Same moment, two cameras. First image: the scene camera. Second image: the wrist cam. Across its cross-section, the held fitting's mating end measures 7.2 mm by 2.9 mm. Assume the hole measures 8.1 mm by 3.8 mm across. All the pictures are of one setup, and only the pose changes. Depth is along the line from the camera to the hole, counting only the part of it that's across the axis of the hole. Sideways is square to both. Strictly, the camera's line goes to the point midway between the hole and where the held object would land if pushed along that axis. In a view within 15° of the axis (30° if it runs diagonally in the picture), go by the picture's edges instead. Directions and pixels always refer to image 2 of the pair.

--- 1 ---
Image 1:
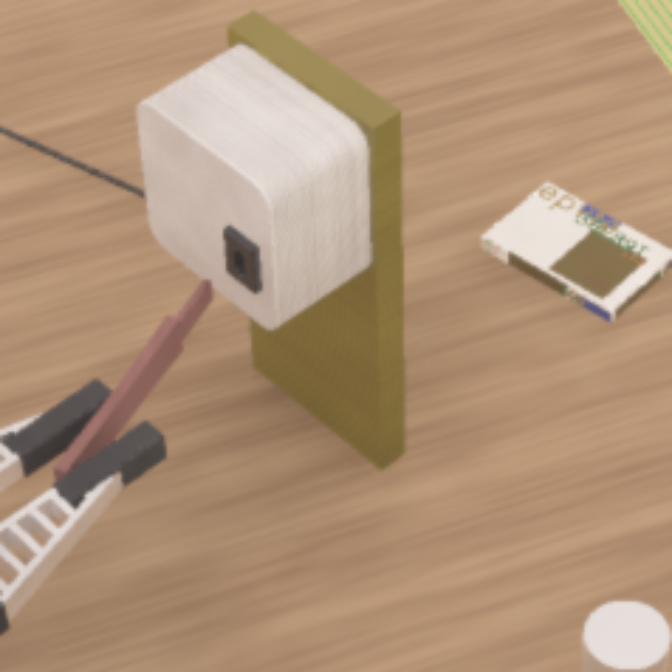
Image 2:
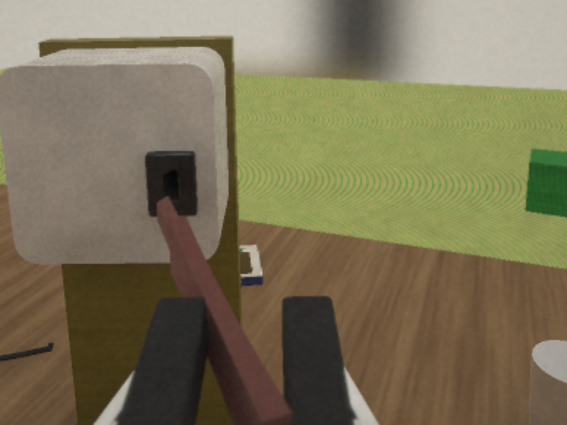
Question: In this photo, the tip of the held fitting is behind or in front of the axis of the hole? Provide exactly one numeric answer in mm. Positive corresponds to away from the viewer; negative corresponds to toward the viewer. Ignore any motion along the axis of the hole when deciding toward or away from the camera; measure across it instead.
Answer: 2
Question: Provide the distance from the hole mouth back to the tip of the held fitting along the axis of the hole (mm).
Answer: 11

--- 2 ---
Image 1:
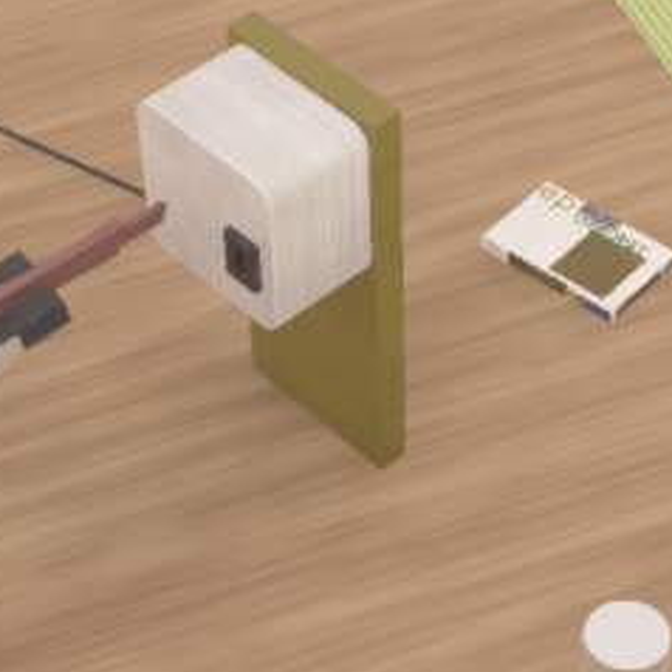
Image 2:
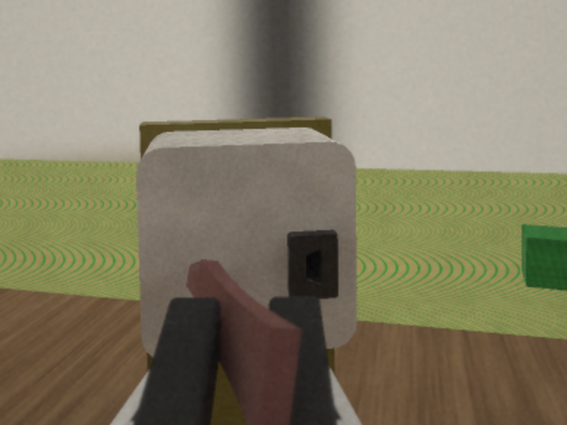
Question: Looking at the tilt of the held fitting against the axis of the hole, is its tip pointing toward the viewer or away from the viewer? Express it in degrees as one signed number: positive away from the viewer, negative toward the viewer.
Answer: 8
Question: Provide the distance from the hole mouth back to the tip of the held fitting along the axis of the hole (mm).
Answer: 2

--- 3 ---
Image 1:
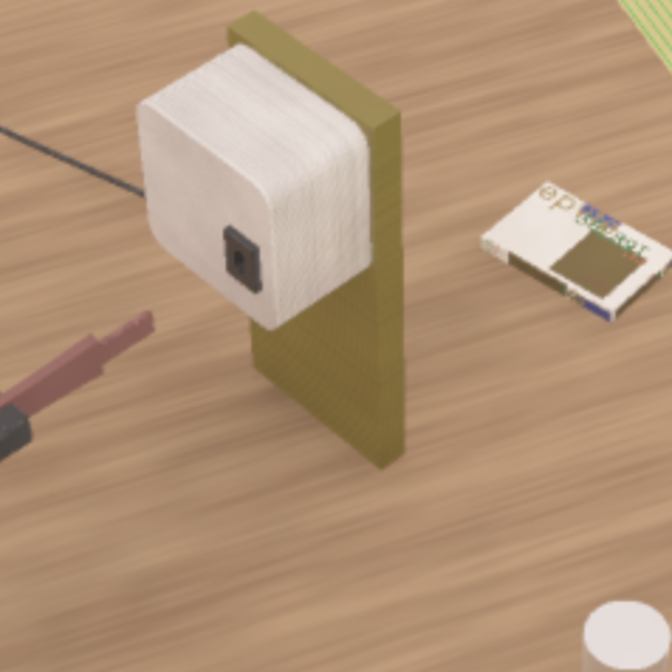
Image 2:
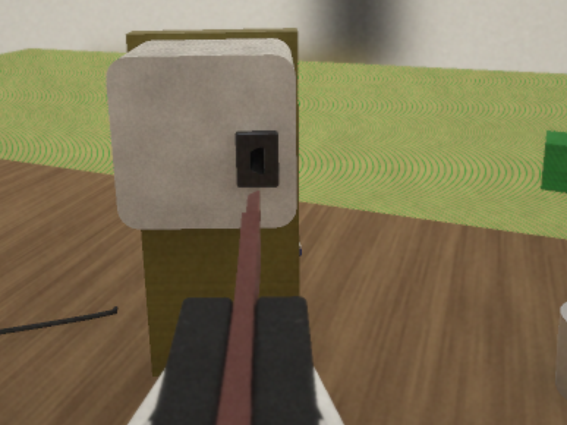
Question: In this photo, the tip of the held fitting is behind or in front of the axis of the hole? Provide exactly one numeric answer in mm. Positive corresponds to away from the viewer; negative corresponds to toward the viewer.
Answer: 0
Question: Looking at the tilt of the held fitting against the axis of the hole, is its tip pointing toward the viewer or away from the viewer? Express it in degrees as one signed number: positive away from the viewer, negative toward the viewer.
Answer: 0
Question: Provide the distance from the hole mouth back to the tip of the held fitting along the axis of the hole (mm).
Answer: 30

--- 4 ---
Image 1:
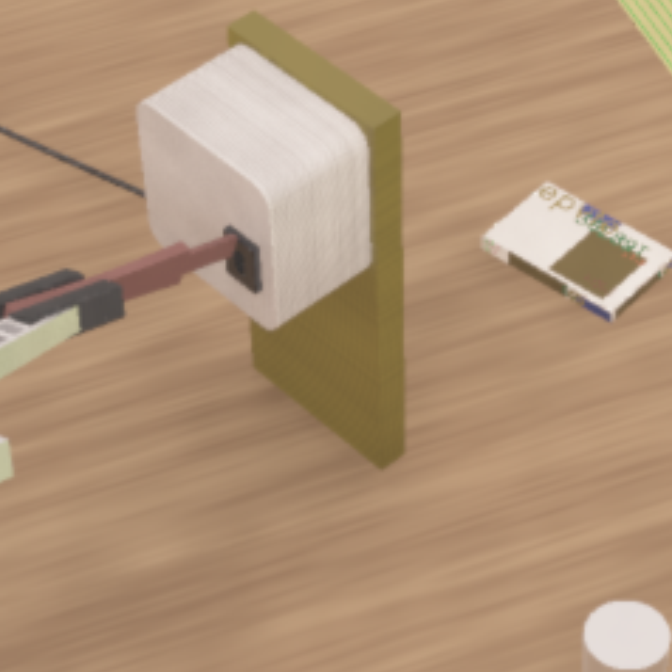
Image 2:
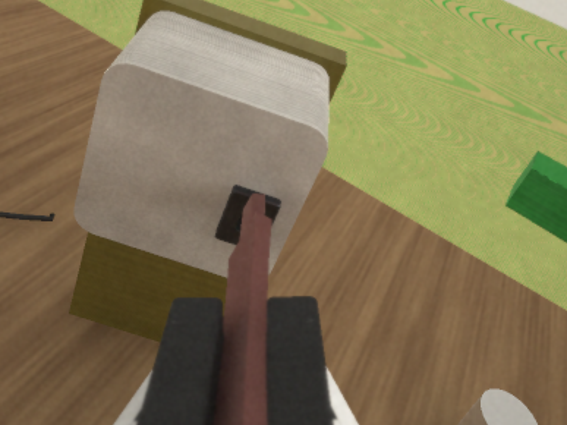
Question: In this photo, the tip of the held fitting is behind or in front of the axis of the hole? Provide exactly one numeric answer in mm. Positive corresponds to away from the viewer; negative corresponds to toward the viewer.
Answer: -7
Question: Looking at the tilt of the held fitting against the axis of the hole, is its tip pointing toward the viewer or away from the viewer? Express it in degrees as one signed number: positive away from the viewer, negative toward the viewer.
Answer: 16
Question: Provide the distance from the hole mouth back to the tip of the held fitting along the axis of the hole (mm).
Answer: 1

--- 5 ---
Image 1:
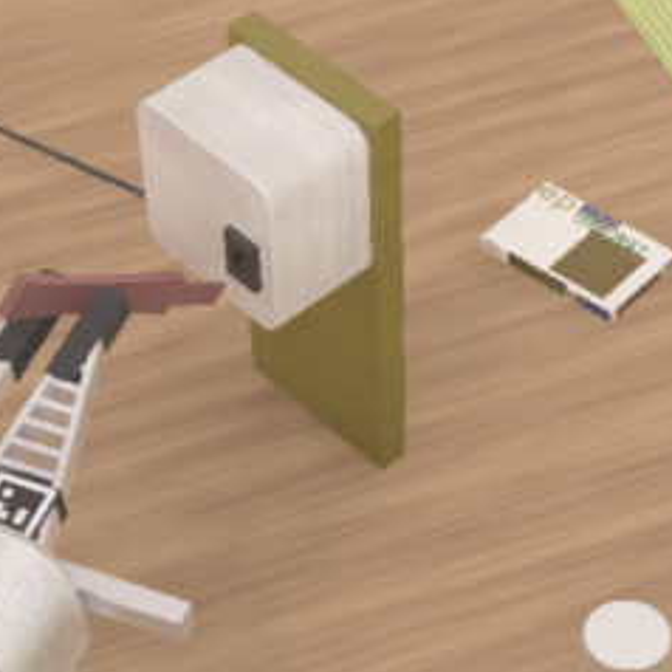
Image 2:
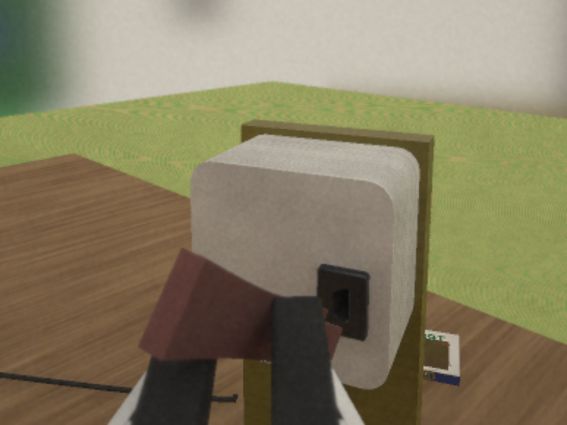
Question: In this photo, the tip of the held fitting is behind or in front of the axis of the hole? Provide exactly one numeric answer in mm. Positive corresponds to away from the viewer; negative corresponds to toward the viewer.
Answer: 4
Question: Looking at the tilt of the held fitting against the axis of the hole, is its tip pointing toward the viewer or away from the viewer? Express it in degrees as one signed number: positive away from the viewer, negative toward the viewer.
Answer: 31
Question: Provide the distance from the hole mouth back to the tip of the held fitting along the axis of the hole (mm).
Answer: 8

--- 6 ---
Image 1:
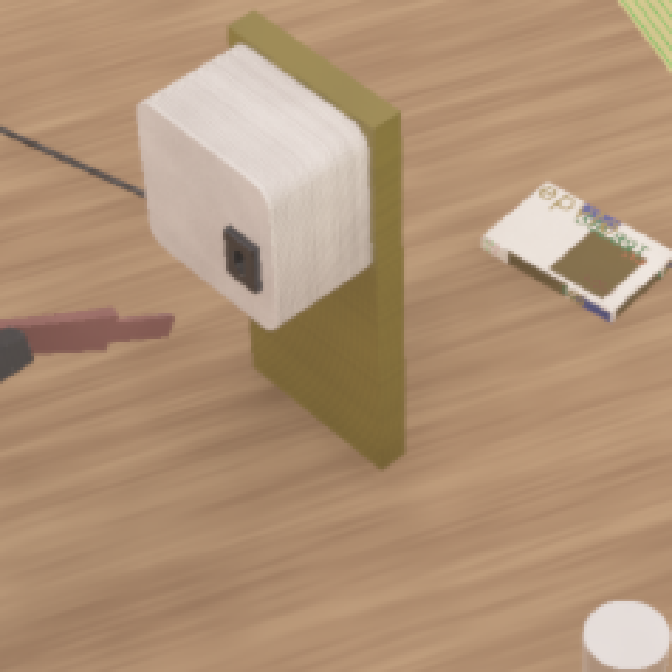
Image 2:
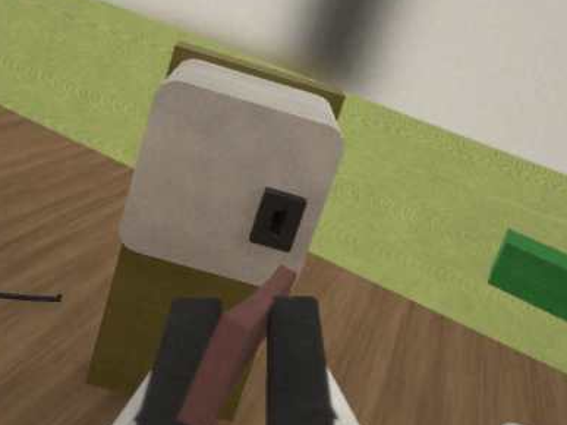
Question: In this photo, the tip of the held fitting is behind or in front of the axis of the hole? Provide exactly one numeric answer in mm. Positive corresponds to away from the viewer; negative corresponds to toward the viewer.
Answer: 3
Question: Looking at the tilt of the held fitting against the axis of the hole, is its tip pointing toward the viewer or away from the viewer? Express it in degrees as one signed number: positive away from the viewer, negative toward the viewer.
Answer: 25
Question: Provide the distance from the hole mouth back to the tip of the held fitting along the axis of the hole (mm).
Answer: 26
